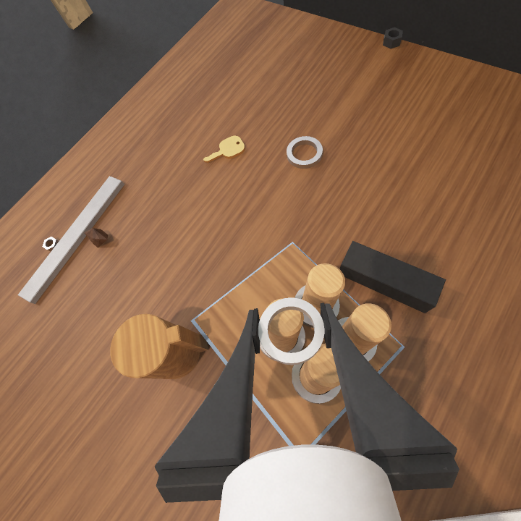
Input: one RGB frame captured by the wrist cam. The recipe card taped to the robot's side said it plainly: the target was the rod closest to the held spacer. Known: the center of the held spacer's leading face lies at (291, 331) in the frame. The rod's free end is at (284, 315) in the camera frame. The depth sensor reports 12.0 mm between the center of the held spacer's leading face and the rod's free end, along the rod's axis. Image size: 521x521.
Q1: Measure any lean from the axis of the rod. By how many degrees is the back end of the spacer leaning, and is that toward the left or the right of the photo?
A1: 4.9°, toward the left.
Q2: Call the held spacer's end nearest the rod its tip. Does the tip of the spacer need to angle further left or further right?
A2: Further left
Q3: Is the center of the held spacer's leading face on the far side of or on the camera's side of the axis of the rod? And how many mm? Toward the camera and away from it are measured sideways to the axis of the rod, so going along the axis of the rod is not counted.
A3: 12 mm to the camera's side
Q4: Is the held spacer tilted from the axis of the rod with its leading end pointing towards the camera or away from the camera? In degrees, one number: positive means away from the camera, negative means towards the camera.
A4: +1.4
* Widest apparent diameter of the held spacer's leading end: 64 px
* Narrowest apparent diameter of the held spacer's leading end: 63 px
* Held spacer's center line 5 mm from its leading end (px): (291, 329)
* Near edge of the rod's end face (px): (280, 332)
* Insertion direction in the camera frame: [-0.01, 0.46, 0.89]
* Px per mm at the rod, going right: 1.6
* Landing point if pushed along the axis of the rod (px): (289, 336)
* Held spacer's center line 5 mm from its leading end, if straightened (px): (291, 329)
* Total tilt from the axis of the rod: 5.1°
